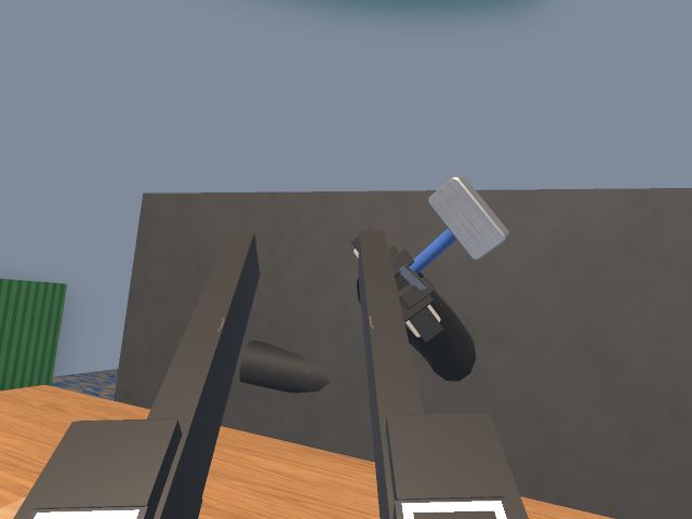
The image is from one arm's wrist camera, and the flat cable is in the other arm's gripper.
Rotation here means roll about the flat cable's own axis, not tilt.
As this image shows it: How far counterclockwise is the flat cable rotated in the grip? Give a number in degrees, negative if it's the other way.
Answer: 9.2

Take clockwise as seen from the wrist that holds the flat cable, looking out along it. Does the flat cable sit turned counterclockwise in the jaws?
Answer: No

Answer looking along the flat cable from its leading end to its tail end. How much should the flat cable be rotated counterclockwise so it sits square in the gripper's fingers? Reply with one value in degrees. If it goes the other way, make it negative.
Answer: -9.2

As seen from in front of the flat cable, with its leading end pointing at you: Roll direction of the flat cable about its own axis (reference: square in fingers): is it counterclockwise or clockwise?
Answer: Counterclockwise
